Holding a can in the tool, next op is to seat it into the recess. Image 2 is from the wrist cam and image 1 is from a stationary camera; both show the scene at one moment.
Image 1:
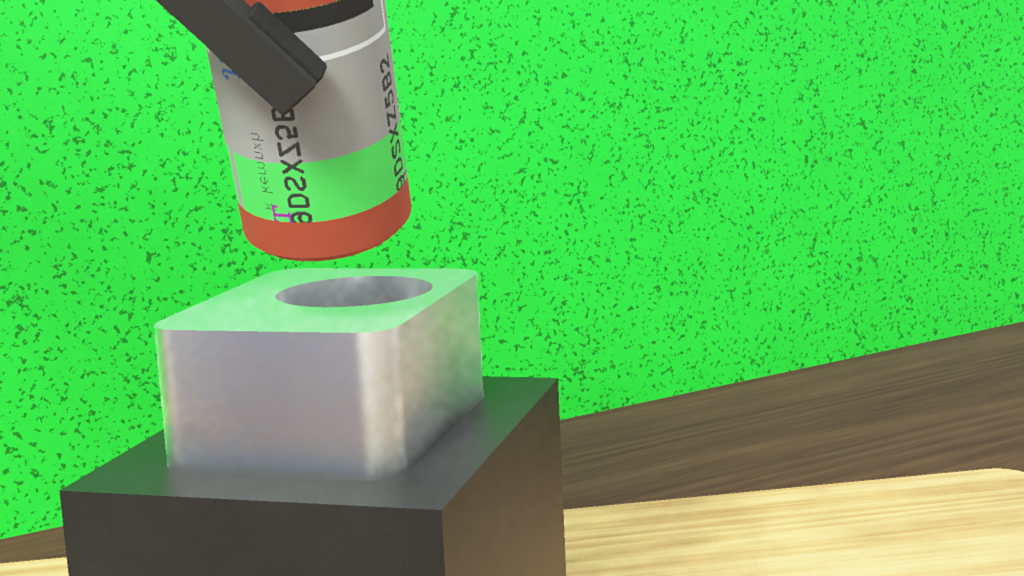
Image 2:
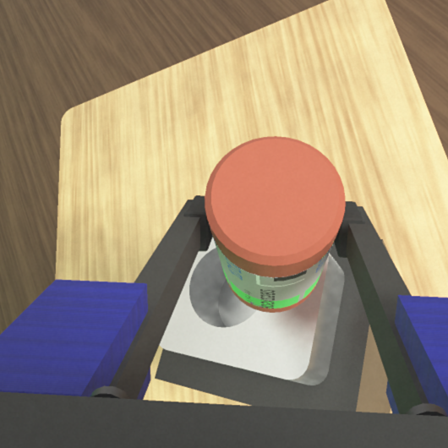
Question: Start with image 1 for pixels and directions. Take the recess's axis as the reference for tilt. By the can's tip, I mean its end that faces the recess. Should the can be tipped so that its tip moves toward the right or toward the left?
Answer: Its tip should move toward the left.
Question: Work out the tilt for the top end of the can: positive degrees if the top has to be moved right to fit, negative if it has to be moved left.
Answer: +5°
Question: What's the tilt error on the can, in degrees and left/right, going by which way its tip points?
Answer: 5° right
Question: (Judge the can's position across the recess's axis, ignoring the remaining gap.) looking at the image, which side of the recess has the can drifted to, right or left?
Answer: left
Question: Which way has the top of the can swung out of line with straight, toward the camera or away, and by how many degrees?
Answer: Toward the camera, 20°
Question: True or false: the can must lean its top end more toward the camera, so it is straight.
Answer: False
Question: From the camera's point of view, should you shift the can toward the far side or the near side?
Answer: The far side
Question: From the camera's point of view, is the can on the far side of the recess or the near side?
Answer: The near side
